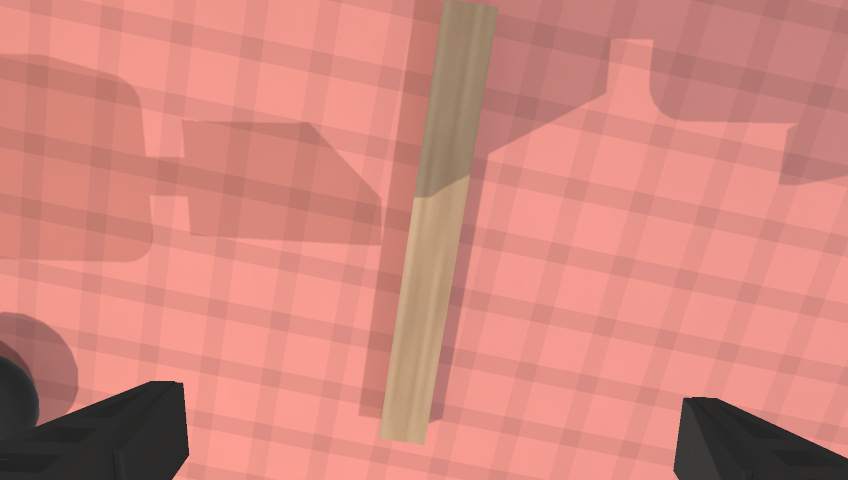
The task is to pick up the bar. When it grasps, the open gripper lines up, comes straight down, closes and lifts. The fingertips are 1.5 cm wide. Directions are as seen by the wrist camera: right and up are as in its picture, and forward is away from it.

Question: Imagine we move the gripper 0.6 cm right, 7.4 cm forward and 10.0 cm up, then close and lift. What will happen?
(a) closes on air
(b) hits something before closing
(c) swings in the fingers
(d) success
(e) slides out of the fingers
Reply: d

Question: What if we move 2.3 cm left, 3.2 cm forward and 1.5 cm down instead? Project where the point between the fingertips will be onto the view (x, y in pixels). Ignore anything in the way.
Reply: (330, 447)

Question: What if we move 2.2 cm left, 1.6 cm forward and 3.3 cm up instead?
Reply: (322, 238)

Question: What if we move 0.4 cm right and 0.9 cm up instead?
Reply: (453, 373)

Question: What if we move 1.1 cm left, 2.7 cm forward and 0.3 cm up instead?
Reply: (381, 374)

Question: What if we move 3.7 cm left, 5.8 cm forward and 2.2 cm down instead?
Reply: (293, 437)

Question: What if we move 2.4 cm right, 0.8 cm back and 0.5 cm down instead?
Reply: (577, 473)

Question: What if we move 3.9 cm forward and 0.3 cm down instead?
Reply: (428, 387)
